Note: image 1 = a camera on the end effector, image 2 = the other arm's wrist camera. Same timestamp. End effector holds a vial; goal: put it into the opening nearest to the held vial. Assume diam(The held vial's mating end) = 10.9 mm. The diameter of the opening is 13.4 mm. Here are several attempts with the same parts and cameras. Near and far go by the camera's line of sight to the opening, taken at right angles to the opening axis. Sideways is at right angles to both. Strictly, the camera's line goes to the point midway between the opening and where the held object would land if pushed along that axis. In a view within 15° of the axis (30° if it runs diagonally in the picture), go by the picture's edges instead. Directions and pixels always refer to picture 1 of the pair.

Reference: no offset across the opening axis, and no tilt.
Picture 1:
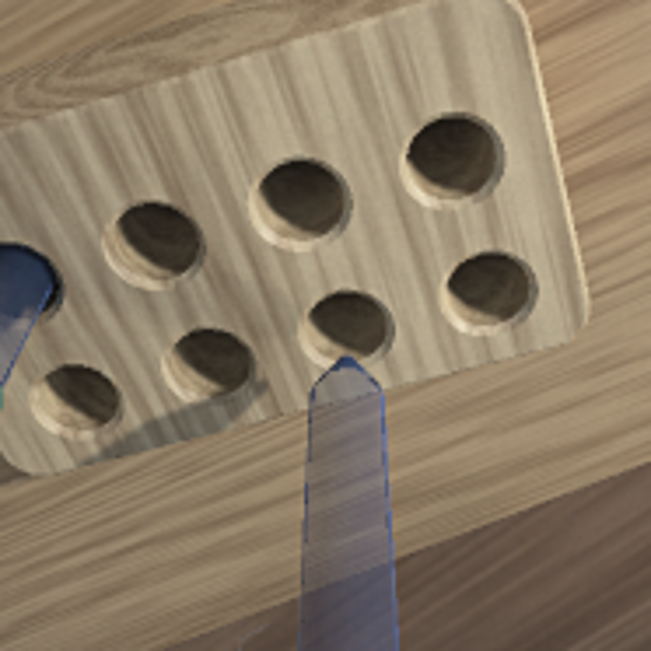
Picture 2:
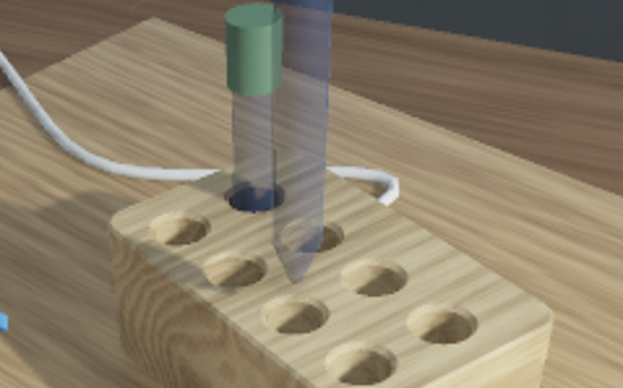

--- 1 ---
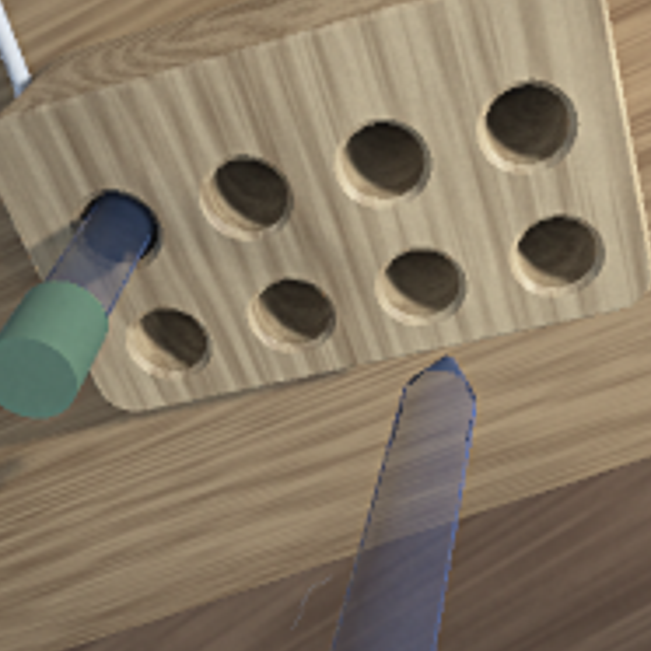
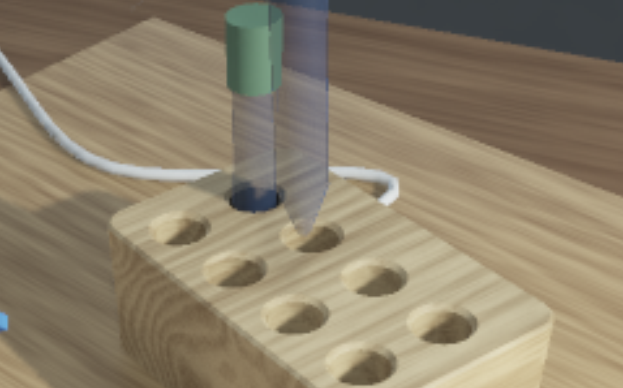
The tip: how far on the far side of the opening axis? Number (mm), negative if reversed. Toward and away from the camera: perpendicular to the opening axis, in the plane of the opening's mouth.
+0.4

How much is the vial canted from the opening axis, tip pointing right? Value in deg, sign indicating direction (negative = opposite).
+8

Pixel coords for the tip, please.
(447, 363)

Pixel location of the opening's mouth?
(420, 287)

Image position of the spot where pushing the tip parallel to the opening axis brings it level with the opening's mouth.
(446, 289)

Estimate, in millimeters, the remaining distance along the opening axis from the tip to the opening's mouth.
22.6 mm

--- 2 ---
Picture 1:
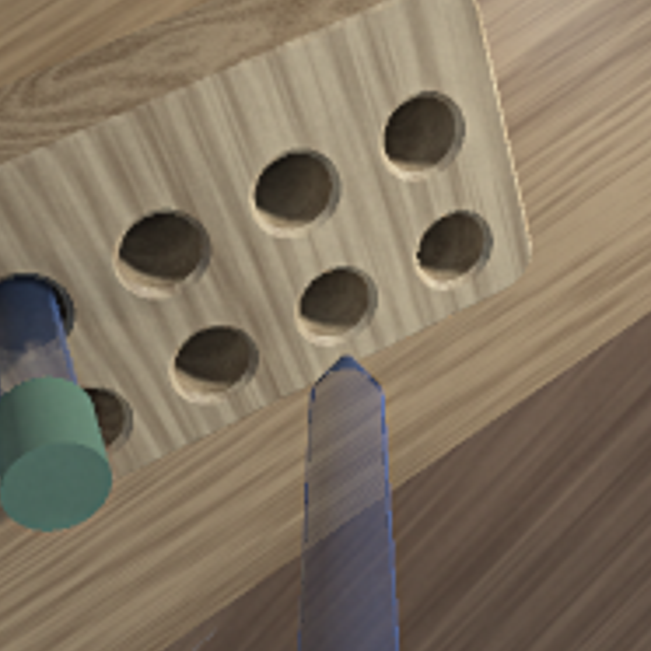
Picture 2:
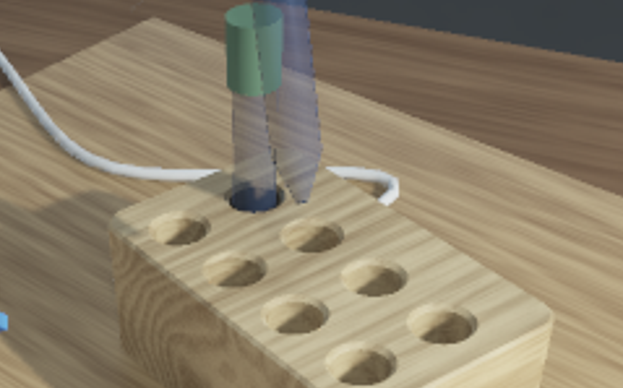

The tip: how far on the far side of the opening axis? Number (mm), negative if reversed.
-6.6

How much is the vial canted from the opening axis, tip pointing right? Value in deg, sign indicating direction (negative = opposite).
+18

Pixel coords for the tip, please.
(346, 362)

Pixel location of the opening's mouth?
(336, 306)

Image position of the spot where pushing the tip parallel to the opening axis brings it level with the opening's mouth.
(299, 295)

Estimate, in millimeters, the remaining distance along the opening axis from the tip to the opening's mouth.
22.8 mm

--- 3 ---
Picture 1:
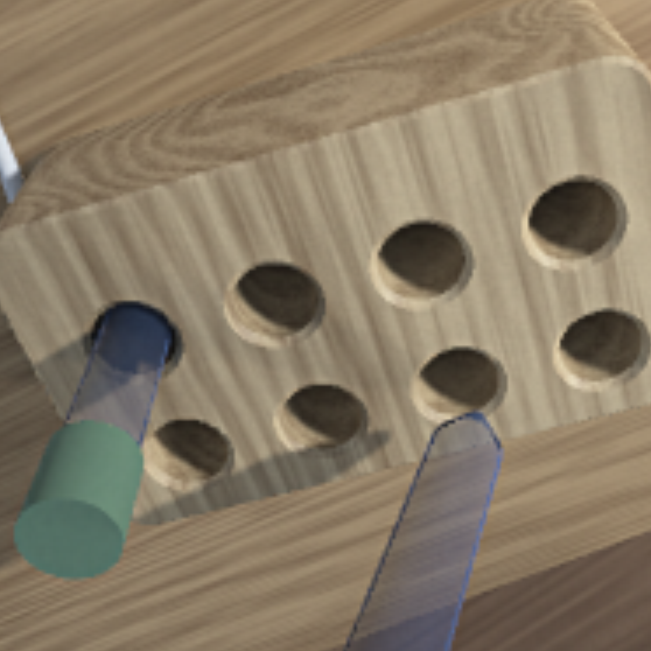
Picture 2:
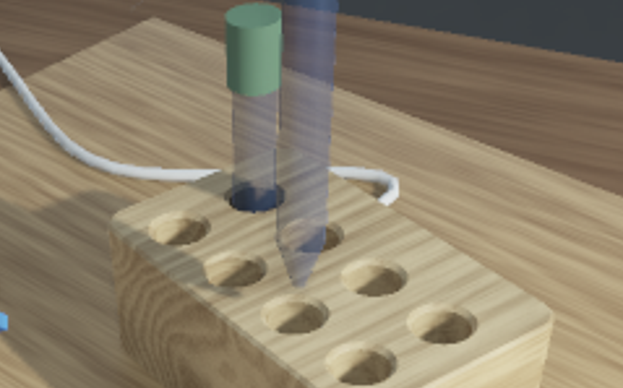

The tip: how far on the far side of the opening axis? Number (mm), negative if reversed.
+0.4

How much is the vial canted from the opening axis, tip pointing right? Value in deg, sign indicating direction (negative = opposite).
+15

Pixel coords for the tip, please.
(476, 418)

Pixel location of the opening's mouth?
(459, 387)

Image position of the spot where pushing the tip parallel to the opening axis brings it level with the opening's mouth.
(470, 387)

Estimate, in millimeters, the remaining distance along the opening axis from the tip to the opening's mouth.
8.4 mm
